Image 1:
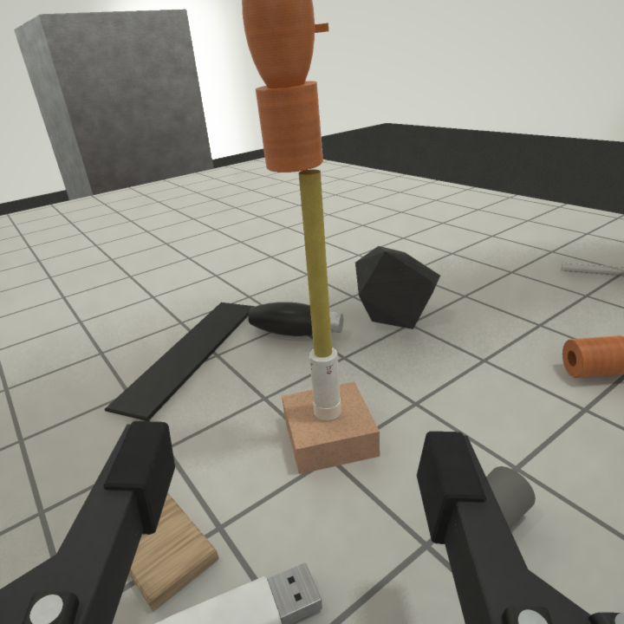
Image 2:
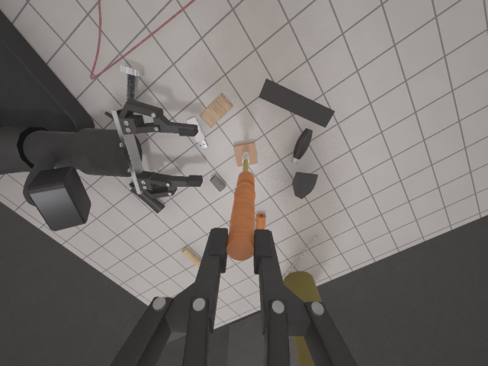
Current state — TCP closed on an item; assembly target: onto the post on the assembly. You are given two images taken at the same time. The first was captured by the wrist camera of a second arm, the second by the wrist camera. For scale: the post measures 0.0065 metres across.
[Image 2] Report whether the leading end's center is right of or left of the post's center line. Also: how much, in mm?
Right, 0.6 mm
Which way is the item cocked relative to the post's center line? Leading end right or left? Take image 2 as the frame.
Right
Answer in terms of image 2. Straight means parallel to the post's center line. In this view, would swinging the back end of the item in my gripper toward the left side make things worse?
Yes
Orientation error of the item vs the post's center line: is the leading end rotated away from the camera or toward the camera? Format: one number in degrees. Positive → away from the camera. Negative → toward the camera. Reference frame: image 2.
1
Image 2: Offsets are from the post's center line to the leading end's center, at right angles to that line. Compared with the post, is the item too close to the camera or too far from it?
Too close
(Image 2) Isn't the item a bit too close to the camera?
Yes
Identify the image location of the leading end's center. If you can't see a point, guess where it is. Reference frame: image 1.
x=294, y=164
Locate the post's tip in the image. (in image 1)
x=309, y=172
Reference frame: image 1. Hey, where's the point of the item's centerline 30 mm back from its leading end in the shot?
x=282, y=48
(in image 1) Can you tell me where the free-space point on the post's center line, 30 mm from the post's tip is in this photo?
x=300, y=57
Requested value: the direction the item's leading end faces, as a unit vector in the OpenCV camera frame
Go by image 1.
[0.10, 0.85, 0.51]
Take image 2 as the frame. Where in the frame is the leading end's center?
x=246, y=178
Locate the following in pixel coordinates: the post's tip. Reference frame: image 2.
x=245, y=181
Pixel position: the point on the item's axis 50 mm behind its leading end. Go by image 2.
x=244, y=203
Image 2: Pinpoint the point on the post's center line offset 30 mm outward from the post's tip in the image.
x=245, y=195
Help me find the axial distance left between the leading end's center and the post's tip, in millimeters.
2.4 mm
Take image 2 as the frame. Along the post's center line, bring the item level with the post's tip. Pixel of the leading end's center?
x=246, y=177
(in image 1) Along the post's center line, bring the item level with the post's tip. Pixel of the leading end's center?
x=295, y=172
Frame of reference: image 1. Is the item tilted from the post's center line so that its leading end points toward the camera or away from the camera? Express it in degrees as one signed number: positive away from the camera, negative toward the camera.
2
